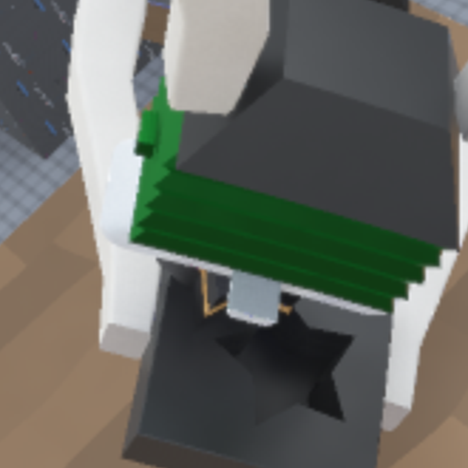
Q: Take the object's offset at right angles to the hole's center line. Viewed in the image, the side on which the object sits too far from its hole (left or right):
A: Left
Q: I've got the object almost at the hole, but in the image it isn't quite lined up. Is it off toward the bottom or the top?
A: top
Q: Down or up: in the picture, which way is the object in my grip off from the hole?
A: up
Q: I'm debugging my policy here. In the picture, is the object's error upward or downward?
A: Upward
